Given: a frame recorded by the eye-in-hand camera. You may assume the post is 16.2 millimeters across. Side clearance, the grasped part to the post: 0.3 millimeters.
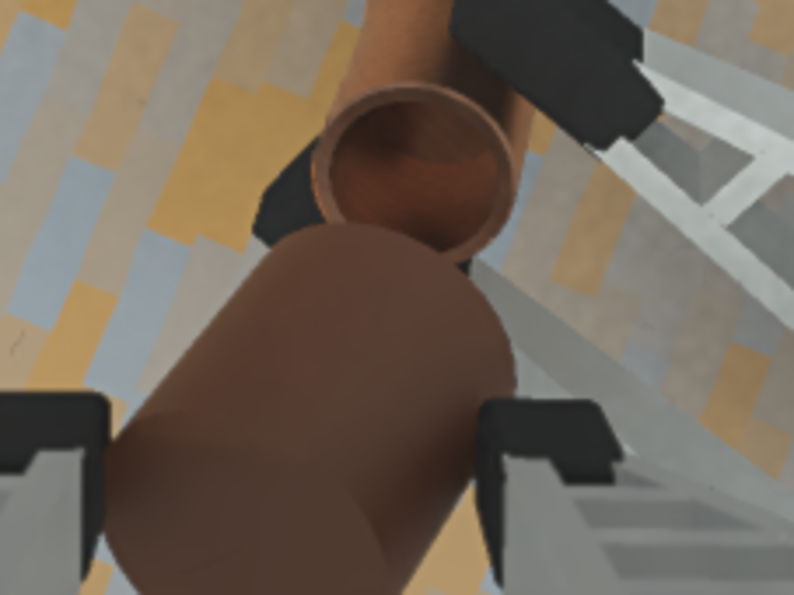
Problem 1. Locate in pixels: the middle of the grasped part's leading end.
[380, 346]
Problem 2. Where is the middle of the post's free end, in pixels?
[413, 179]
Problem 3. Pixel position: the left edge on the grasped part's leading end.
[251, 284]
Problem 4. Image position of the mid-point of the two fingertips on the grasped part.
[293, 452]
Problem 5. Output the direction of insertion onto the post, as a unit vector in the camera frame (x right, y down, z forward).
[0.20, -0.41, 0.89]
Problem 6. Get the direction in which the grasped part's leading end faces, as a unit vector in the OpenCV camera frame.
[0.44, -0.49, 0.75]
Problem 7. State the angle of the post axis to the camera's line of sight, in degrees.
25.8
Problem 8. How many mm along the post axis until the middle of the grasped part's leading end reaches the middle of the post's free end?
17.7 mm
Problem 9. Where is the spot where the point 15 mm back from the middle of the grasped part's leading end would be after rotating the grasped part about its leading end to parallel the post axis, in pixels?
[347, 454]
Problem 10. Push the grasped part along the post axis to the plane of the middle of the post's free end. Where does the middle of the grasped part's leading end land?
[412, 238]
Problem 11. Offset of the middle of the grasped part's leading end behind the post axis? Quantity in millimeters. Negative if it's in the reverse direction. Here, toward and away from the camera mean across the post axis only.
4.9
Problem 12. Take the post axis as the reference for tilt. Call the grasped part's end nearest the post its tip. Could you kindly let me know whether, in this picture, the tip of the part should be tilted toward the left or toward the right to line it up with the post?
The tip should be tilted toward the left.
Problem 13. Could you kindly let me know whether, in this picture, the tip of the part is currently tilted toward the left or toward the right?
The tip is tilted toward the right.
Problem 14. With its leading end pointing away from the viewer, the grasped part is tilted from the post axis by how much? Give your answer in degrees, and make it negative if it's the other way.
-11.3
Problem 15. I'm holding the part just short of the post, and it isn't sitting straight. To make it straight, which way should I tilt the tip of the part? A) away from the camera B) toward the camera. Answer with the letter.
A
